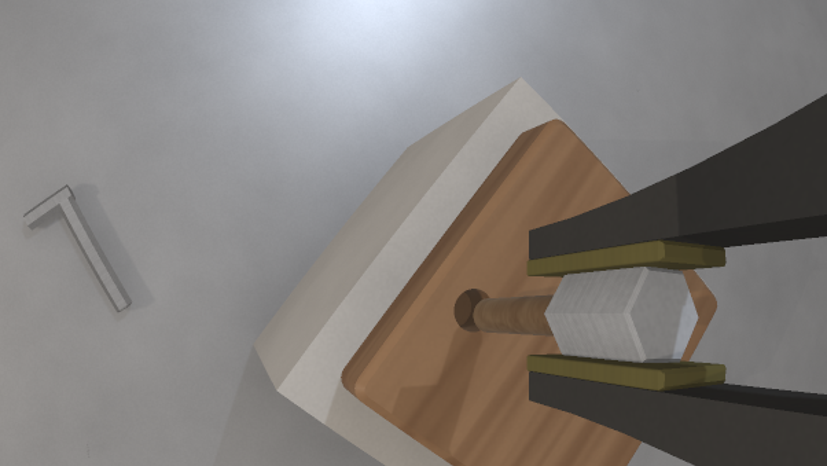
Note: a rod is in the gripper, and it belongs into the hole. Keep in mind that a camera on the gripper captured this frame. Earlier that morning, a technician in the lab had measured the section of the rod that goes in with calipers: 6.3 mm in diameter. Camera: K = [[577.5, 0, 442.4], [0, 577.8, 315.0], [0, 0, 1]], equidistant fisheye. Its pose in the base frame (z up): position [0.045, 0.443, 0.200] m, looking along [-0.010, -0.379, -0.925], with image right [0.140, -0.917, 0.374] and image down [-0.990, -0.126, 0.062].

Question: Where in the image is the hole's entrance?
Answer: (473, 310)
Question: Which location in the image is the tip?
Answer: (488, 315)
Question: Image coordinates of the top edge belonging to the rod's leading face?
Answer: (490, 298)
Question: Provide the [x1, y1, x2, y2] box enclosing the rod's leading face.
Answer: [473, 298, 503, 332]
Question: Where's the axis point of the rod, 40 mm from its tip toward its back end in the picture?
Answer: (632, 315)
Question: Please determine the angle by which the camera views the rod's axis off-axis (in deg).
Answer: 27.5°
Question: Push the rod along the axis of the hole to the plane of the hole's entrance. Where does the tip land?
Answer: (475, 313)
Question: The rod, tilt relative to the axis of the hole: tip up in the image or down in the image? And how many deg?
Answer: Down, 3.7°
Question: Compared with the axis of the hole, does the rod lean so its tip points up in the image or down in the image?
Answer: Down
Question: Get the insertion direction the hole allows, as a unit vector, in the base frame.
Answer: [0.00, 0.00, -1.00]
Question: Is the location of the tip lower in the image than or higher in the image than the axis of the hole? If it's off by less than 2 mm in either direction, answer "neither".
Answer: neither
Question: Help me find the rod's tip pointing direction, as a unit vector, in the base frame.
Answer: [-0.06, 0.01, -1.00]
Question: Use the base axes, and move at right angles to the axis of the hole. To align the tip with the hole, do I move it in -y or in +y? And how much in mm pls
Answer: +y, 0.5 mm
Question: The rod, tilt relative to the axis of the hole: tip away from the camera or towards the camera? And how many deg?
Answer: Towards, 0.5°
